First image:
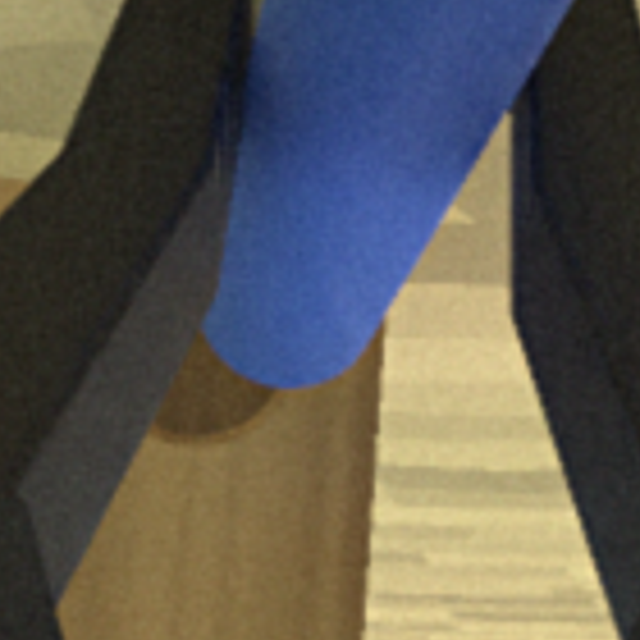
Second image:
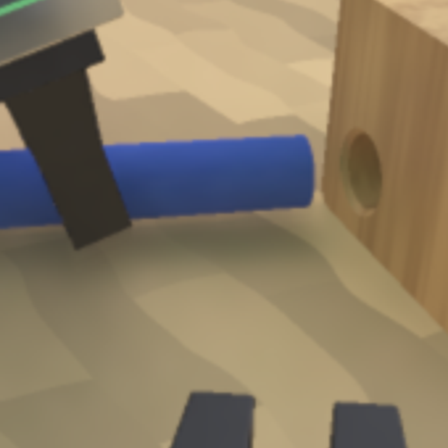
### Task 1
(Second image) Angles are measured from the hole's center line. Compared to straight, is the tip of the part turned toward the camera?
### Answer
Yes

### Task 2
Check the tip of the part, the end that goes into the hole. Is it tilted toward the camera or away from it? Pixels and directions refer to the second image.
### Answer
Toward the camera

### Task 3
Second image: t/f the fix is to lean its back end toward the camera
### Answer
true

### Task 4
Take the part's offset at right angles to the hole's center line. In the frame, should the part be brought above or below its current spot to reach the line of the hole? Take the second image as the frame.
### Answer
Below

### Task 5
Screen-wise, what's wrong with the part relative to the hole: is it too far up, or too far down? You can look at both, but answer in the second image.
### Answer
It's too far up on the screen.

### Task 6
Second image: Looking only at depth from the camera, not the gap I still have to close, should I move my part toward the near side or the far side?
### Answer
Toward the near side.

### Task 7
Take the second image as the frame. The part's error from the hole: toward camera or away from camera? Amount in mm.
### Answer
Away from camera, 8 mm.

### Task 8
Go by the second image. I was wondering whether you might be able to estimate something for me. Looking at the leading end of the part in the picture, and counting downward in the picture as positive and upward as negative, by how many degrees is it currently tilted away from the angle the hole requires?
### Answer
+3.3°
